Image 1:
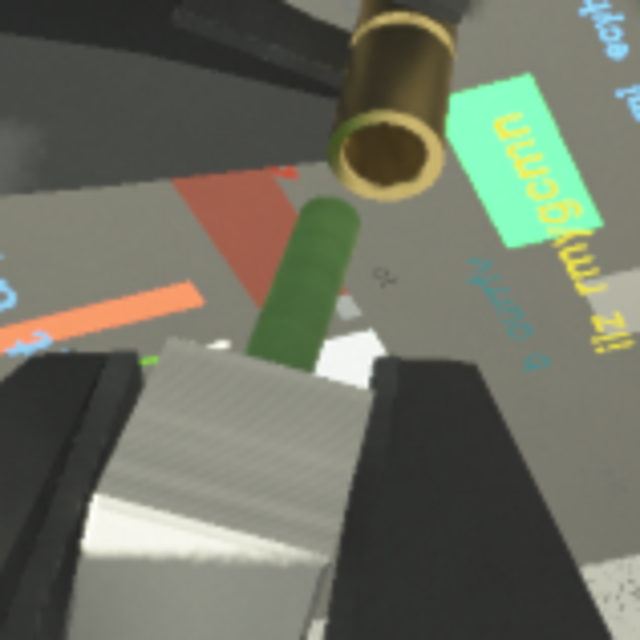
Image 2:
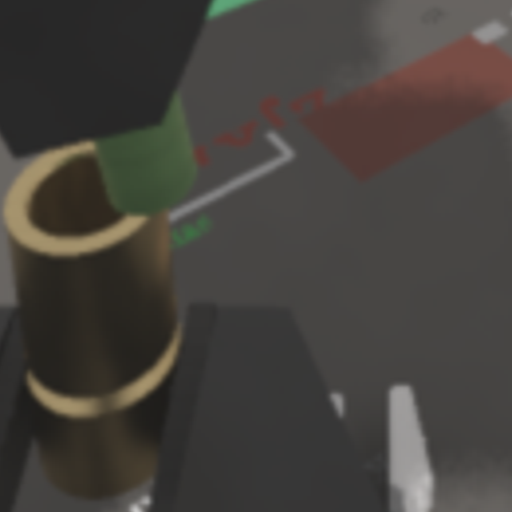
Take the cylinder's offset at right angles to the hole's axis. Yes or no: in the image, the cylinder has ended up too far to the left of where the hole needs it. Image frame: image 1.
Yes
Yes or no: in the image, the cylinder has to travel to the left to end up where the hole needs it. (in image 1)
No
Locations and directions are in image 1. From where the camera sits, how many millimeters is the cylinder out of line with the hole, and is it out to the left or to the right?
4.0 mm, to the left
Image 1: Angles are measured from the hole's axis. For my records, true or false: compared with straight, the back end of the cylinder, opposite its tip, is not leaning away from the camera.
True
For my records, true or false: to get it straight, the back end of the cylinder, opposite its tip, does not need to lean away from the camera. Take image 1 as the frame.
False
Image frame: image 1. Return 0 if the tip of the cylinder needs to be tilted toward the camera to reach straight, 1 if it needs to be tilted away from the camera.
0
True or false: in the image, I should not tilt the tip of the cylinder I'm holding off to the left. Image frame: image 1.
False
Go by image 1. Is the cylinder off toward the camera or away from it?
away
